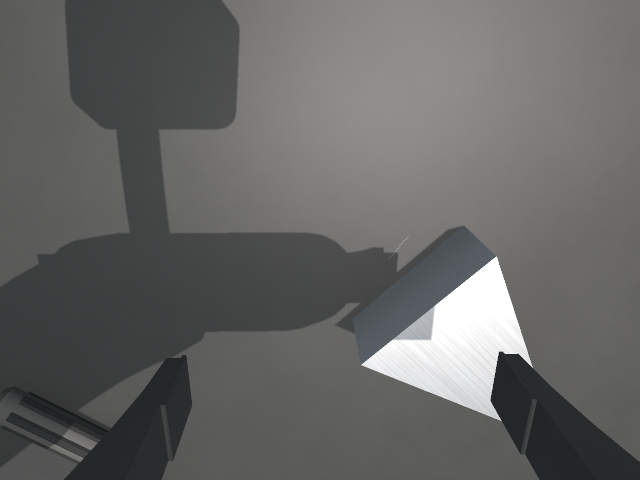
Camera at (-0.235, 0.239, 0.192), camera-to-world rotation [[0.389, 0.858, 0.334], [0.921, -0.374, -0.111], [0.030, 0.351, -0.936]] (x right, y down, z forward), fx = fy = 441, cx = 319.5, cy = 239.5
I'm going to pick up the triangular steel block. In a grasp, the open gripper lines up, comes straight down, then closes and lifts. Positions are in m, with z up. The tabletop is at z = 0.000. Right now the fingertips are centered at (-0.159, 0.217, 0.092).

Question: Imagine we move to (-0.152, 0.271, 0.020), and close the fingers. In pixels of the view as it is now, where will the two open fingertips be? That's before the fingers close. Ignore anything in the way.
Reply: (356, 235) and (554, 235)

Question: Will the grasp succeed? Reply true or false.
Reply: false

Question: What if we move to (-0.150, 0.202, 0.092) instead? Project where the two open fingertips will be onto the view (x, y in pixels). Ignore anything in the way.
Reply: (160, 421) and (454, 417)

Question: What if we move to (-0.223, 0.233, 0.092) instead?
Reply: (111, 134) and (489, 135)
